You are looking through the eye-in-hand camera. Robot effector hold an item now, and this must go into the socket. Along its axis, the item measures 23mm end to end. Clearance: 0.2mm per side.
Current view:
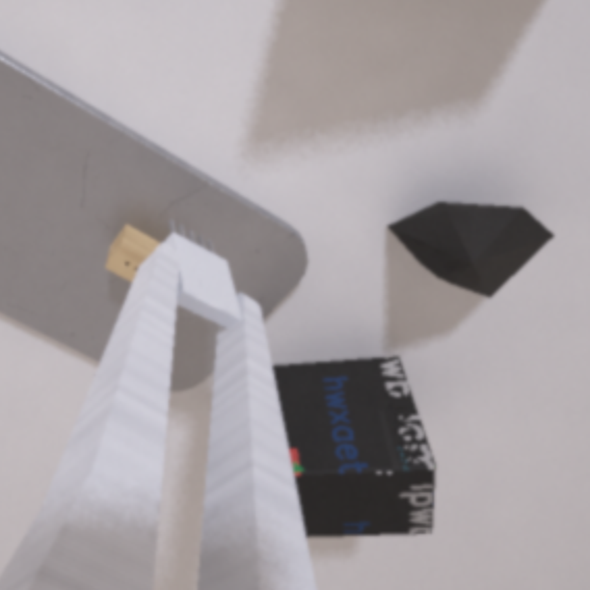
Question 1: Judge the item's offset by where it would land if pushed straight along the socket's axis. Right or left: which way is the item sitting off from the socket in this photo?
right
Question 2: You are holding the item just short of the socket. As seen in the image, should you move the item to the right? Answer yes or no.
No
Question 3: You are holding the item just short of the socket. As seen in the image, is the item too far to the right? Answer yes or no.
Yes
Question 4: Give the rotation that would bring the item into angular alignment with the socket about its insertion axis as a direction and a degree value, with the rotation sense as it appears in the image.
anticlockwise 4.8 deg
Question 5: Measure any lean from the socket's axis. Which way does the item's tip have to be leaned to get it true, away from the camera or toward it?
Away
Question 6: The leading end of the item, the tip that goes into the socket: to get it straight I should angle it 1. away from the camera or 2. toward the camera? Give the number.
1
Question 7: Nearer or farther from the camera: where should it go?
farther
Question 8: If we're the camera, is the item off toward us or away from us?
toward us
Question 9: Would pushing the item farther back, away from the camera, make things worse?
No
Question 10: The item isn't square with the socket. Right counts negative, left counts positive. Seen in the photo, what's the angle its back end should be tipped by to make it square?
10.3°
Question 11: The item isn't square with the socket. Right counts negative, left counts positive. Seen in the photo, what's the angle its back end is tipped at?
-10.3°
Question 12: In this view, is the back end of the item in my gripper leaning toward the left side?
No
